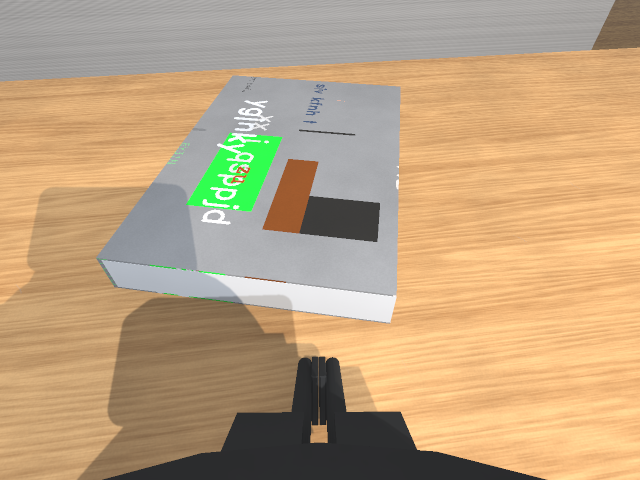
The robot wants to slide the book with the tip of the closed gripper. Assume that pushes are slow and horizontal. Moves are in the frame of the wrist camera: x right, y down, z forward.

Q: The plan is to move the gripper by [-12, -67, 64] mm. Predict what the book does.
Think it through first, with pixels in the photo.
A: The push goes from [318, 377] to [295, 208].
In the photo, it goes mostly up.
The center of mass is at [289, 164].
The push's line passes through the center of mass.
Pushing up, through the center of mass, slides it with almost no turn.
Answer: It slides along with almost no turn.

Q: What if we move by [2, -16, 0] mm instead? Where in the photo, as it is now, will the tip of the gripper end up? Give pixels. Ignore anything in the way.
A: [323, 334]
